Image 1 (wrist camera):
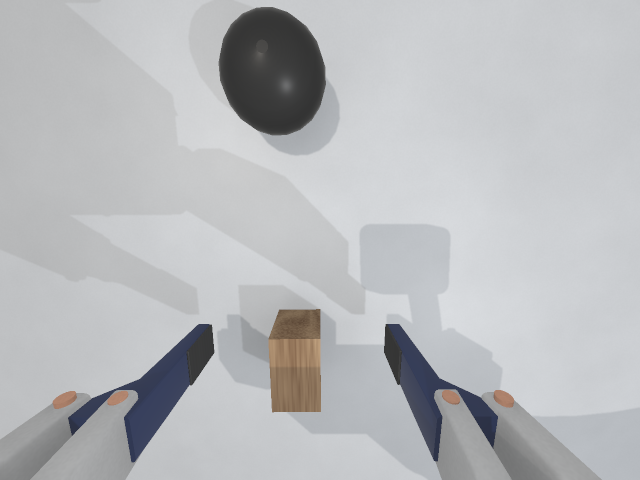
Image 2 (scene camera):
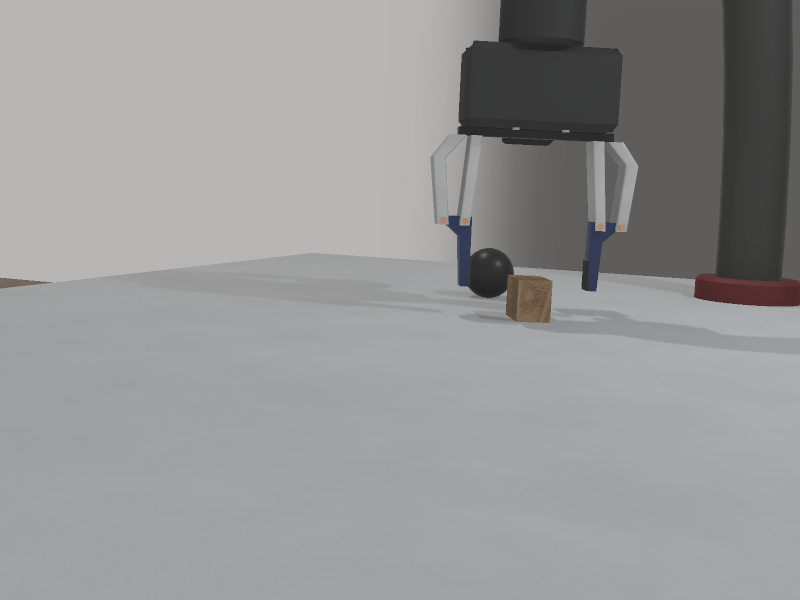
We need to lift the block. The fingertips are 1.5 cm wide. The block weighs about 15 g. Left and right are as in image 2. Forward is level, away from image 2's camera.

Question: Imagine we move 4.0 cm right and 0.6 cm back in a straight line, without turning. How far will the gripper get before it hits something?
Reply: About 2.9 cm
